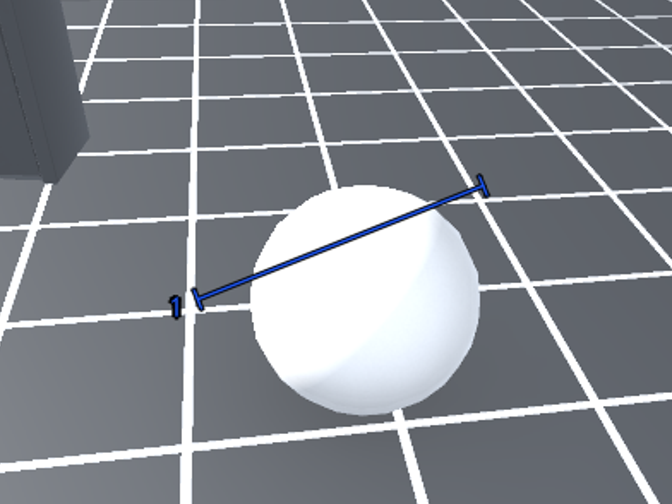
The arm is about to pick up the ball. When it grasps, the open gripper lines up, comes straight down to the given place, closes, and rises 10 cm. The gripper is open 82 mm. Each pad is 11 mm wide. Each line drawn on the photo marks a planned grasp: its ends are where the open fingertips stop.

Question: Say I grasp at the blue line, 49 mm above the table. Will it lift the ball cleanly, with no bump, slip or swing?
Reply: No
